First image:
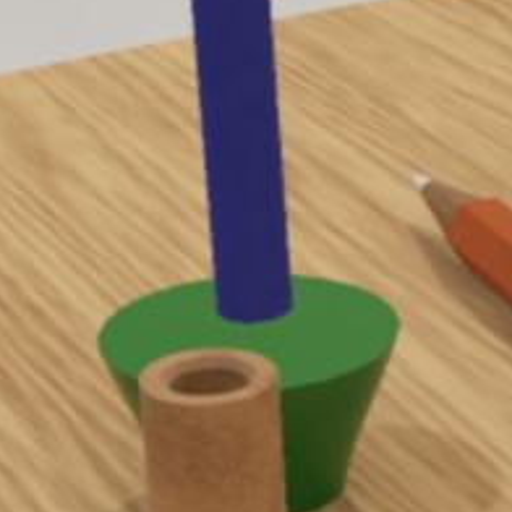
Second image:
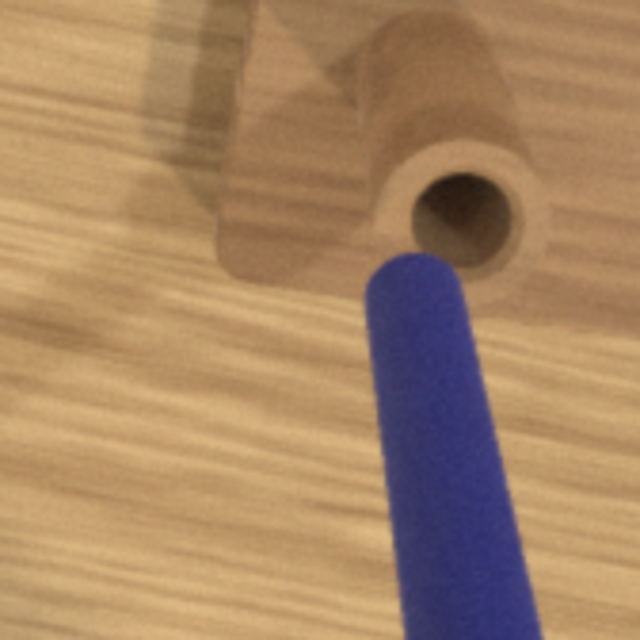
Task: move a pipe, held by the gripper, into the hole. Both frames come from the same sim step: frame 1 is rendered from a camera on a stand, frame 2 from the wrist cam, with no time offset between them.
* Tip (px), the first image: (254, 307)
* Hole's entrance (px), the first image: (208, 376)
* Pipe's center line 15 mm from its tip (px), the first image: (242, 151)
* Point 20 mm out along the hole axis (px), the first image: (194, 170)
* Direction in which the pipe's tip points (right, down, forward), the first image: [0.12, 0.91, 0.40]
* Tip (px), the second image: (413, 300)
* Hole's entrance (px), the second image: (462, 224)
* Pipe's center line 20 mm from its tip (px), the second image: (434, 417)
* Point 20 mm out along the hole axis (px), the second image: (488, 334)
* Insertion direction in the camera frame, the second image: [-0.10, -0.30, 0.95]
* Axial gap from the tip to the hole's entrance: 7.1 mm
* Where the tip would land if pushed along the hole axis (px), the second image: (407, 262)
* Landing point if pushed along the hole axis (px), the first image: (259, 379)
